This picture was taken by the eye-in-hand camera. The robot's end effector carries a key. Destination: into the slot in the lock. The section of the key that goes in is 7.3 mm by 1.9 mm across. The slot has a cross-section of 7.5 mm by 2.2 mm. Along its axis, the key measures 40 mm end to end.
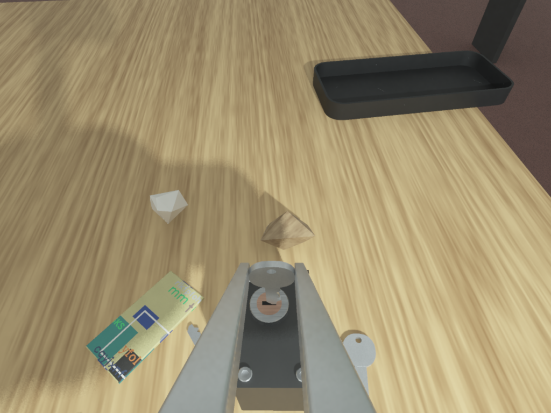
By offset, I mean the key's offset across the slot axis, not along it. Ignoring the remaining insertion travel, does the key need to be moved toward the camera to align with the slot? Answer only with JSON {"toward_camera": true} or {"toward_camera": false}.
{"toward_camera": false}
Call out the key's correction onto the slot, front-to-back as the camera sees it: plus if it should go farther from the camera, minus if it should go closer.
+2.1 mm
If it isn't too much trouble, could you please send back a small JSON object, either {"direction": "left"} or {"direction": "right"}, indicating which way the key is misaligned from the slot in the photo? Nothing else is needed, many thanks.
{"direction": "right"}
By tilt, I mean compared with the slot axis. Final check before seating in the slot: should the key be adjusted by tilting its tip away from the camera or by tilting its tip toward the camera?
It should be adjusted by tilting its tip 3° toward the camera.
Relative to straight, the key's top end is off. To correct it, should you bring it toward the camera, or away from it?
away
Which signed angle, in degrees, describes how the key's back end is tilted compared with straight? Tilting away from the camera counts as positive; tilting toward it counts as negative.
-3°
